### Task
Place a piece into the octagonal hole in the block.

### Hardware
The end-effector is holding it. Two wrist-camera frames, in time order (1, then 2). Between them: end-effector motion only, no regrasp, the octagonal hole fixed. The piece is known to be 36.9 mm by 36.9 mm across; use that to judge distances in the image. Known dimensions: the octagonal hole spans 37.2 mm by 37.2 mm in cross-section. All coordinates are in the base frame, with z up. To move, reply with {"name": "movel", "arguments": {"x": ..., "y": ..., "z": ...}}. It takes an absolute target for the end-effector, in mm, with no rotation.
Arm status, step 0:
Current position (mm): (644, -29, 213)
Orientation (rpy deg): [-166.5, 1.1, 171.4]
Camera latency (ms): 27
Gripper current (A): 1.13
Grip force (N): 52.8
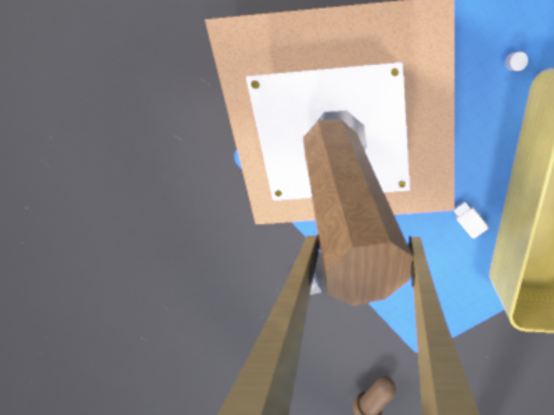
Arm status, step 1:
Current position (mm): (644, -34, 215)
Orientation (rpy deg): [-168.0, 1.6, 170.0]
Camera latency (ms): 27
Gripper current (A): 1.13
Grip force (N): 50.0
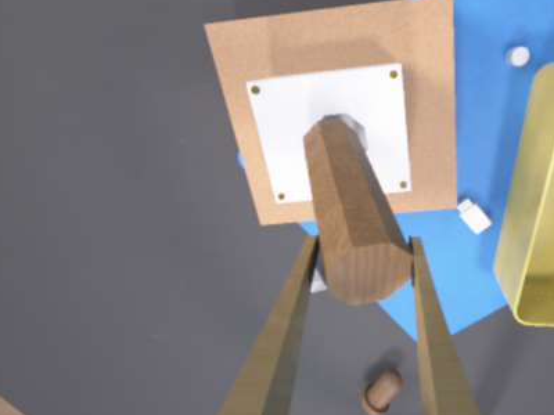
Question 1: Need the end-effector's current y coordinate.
-34
